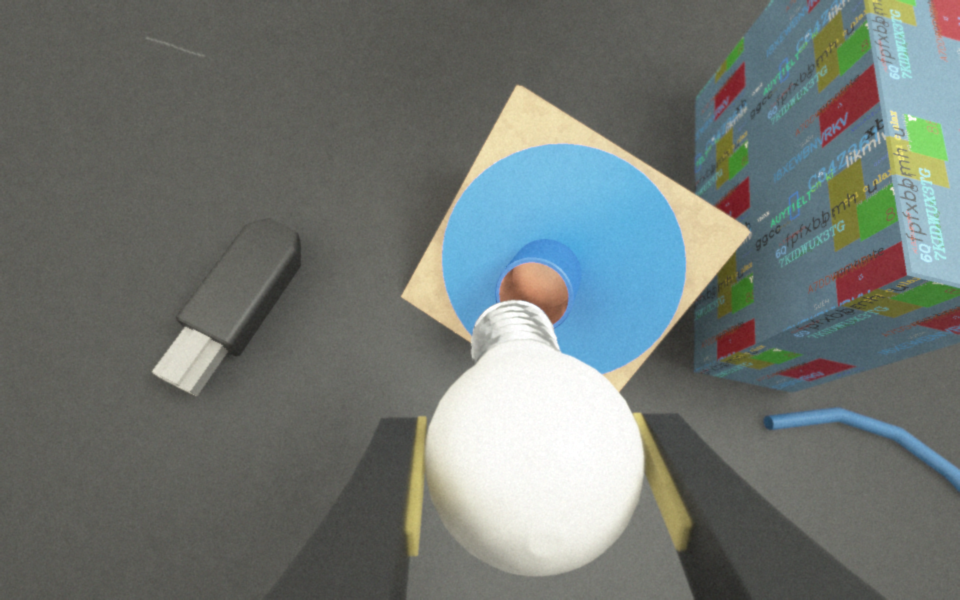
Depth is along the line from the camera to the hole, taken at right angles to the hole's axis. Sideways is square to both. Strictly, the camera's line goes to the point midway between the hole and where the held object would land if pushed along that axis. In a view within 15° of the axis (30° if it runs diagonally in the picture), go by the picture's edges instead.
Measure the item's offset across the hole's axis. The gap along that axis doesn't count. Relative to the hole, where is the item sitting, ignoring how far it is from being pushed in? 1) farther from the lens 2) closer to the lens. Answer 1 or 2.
2
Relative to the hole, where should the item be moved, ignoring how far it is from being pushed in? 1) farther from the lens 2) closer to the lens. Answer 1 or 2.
1
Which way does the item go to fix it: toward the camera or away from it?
Away from the camera, 3.6 mm.
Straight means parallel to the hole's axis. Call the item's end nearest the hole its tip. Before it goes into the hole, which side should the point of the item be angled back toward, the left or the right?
It should be angled back toward the right.
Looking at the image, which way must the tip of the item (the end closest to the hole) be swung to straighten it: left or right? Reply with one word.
right
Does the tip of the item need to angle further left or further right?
Further right
